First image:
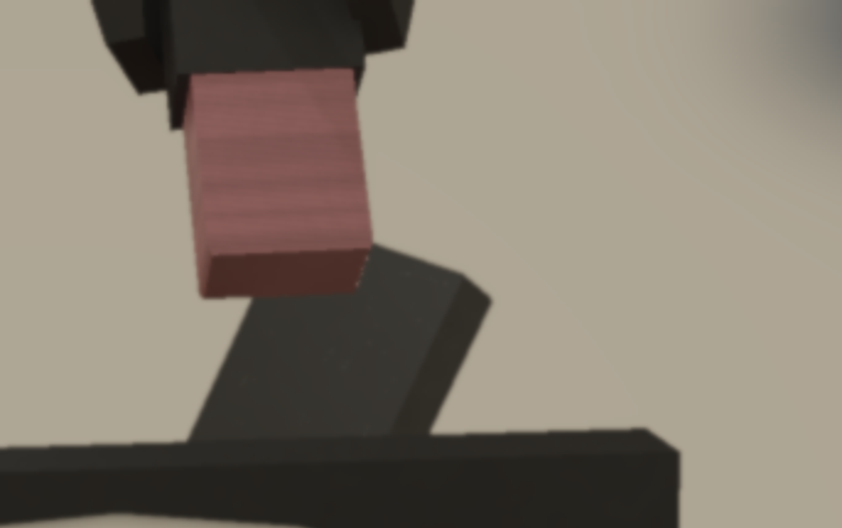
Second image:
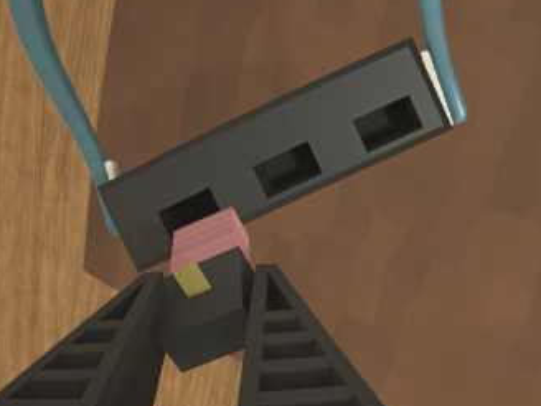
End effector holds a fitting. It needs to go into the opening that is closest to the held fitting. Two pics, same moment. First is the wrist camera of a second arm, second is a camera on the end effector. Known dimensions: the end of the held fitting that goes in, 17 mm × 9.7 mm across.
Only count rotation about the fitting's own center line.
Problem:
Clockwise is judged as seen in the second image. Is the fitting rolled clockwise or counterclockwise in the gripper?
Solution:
Counterclockwise
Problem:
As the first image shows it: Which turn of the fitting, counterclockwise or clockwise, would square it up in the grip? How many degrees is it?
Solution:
Counterclockwise, 19°
